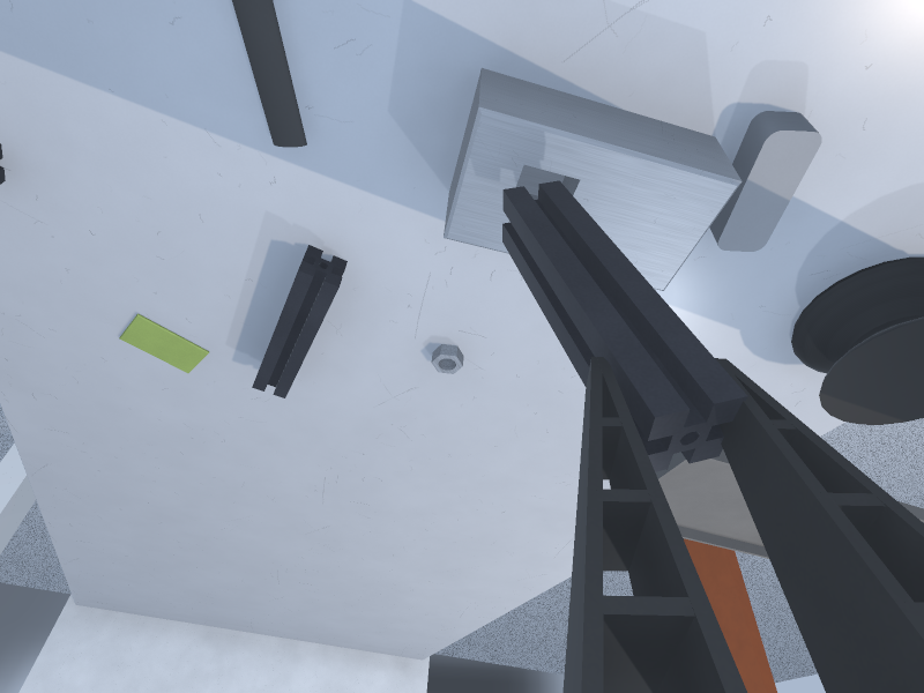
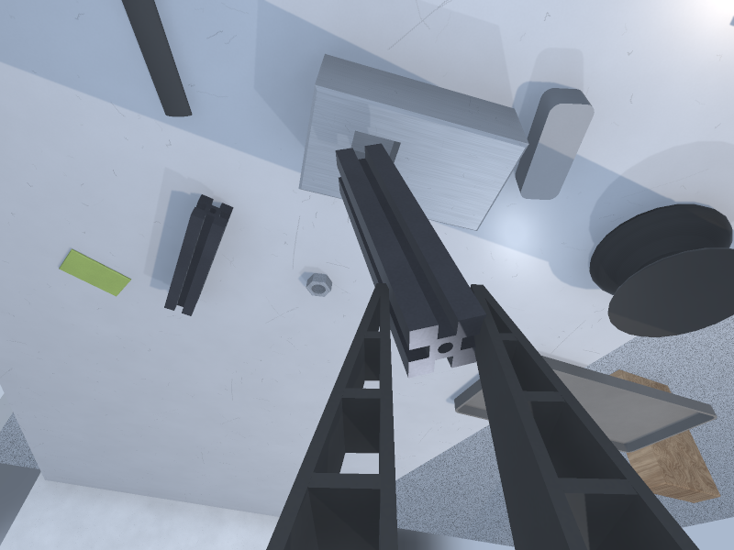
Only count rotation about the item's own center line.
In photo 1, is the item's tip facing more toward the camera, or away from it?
away
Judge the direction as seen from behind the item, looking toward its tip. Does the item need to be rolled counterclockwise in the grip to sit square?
no
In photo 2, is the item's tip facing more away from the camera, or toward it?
away
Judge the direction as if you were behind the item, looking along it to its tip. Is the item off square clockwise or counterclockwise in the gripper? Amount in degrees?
3° counterclockwise
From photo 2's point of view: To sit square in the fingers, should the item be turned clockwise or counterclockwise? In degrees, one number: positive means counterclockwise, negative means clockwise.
-3
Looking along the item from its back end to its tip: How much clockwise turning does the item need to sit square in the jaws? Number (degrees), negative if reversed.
+3
